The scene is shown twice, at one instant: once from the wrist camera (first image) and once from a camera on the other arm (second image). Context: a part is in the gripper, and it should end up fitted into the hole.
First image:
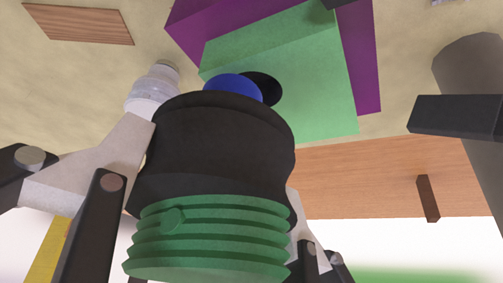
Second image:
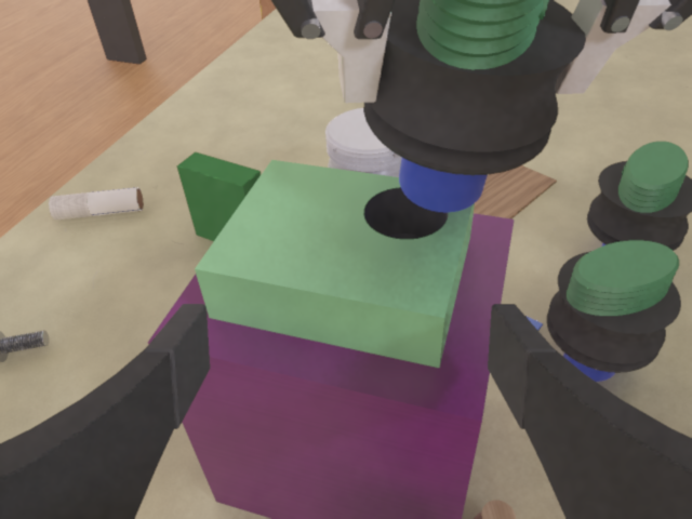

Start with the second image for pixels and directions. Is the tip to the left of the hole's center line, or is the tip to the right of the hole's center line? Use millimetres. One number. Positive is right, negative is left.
11
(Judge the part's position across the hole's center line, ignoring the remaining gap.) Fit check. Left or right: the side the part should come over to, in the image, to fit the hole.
Left
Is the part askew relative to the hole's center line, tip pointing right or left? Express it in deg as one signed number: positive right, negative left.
-6.2
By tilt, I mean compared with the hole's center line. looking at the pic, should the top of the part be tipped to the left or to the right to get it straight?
left
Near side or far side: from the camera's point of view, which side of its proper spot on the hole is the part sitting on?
Far side
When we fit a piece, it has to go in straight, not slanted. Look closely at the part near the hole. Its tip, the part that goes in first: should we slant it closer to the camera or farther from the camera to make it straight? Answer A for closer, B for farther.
A
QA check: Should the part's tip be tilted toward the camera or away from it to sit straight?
The tip should be tilted 3.9° toward the camera.
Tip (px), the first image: [232, 96]
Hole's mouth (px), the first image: [254, 92]
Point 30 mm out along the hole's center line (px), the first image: [249, 141]
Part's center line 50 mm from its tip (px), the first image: [214, 192]
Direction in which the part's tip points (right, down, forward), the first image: [0.08, -0.78, 0.62]
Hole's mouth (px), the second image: [405, 212]
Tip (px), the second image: [440, 185]
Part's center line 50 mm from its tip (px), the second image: [470, 49]
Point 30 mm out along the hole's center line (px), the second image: [408, 138]
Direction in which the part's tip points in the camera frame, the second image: [-0.06, 0.67, 0.74]
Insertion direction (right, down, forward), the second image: [0.04, 0.73, 0.68]
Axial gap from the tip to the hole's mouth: 10 mm
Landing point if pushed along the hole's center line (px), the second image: [438, 207]
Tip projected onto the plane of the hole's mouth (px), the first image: [234, 82]
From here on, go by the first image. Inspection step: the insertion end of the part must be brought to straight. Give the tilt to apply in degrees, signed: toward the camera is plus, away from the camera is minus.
7.2°
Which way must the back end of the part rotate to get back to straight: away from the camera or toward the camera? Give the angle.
Away from the camera, 7.2°
